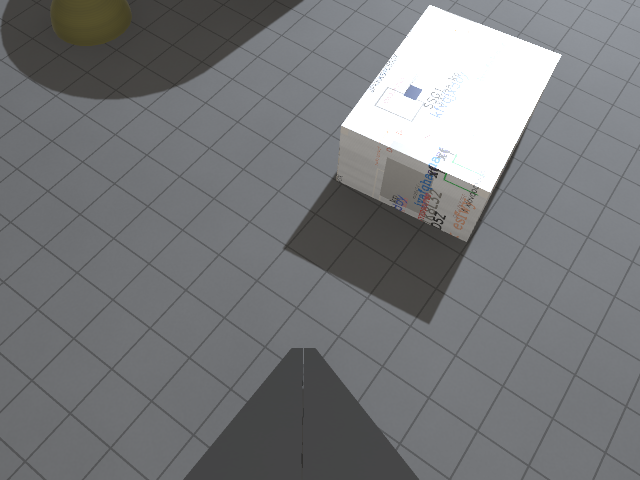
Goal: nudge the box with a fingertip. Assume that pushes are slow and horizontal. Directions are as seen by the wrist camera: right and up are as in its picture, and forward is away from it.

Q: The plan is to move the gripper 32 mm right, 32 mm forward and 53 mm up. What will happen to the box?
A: It slides along with almost no turn.
